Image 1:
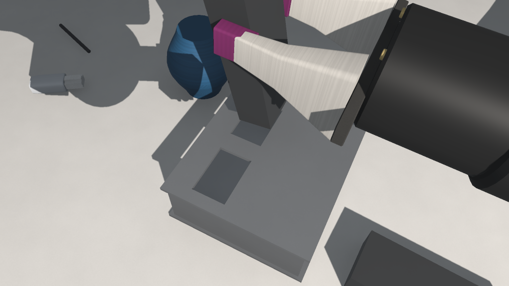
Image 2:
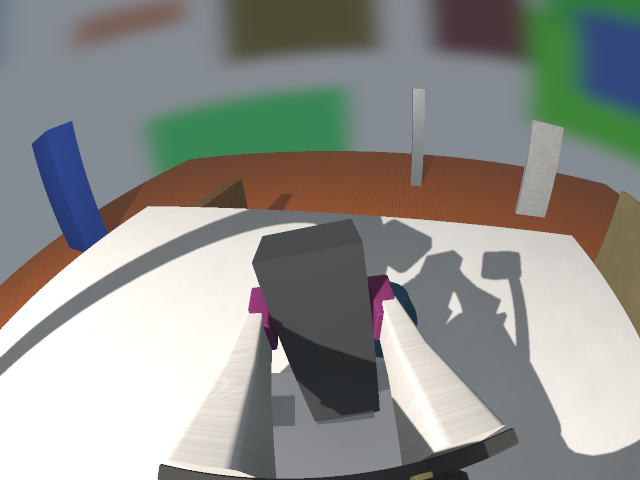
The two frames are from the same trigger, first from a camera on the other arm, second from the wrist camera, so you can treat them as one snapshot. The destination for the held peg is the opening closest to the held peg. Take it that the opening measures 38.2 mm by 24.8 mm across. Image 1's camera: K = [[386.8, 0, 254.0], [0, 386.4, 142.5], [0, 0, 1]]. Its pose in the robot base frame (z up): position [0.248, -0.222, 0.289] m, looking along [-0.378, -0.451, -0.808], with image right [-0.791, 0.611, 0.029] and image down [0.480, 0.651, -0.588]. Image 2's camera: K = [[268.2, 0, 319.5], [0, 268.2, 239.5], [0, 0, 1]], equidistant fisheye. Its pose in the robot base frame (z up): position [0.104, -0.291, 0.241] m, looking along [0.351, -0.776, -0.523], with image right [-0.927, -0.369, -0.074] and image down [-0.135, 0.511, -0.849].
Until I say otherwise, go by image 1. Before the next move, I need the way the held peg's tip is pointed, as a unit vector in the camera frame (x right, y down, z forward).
[0.15, 0.56, 0.81]
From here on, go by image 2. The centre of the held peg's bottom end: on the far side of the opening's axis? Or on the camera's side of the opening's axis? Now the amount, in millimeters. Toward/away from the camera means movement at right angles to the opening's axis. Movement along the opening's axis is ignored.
Camera's side, 6.5 mm
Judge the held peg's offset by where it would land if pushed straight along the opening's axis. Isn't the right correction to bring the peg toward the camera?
No
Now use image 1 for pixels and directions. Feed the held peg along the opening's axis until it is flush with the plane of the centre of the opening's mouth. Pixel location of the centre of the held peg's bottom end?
(264, 124)
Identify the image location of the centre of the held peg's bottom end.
(266, 104)
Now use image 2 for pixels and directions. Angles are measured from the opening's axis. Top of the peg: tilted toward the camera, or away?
Away
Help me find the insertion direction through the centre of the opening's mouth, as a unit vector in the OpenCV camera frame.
[0.07, 0.85, 0.52]
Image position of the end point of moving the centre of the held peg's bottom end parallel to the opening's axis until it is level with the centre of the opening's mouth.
(345, 413)
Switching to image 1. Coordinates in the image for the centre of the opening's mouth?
(257, 121)
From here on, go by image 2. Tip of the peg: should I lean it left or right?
Left.
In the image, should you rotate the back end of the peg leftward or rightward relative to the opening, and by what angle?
Rightward, 7°
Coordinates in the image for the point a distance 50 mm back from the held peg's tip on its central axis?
(331, 346)
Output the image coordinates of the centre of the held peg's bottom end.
(345, 400)
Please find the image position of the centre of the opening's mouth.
(344, 405)
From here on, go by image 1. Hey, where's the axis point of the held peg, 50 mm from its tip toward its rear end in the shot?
(255, 50)
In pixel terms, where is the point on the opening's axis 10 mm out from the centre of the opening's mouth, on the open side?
(257, 113)
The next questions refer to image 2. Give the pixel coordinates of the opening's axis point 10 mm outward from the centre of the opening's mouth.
(344, 399)
